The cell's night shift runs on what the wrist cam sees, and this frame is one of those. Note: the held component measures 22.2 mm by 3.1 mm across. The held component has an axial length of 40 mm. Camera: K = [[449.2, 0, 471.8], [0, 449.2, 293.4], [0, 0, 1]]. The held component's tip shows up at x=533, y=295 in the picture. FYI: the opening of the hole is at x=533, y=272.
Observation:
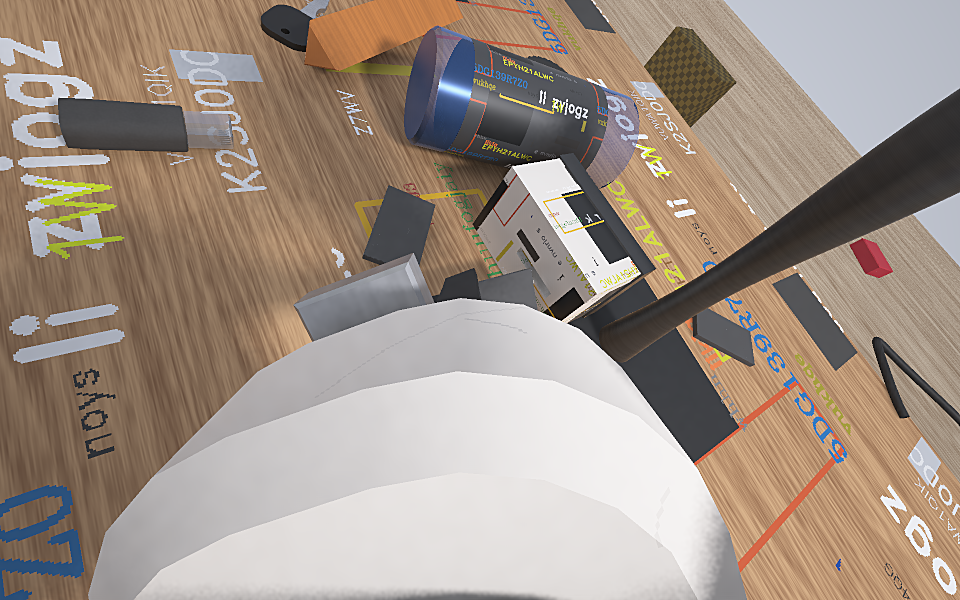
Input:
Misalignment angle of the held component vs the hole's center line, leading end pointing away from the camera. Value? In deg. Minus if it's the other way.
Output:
-2
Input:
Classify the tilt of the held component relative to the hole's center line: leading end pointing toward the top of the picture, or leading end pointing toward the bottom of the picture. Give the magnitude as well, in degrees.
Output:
Down, 4°
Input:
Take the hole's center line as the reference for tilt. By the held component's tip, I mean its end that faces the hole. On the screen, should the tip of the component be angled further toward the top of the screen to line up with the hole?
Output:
Yes
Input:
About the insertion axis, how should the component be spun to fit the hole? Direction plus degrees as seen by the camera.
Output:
CCW 30°
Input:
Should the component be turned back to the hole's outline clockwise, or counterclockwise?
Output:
counterclockwise
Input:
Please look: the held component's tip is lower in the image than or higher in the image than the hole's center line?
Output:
Lower
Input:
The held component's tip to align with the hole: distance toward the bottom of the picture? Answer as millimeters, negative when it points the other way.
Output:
-8.8
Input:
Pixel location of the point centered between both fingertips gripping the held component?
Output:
x=474, y=310
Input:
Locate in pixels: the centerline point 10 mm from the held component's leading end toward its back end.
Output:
x=514, y=301
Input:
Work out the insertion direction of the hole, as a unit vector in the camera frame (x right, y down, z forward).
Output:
[0.77, -0.28, 0.57]
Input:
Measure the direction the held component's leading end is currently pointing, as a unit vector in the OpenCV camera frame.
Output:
[0.81, -0.23, 0.54]
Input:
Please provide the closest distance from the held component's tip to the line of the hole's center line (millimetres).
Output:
9.0 mm
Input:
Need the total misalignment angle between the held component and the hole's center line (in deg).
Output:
4°
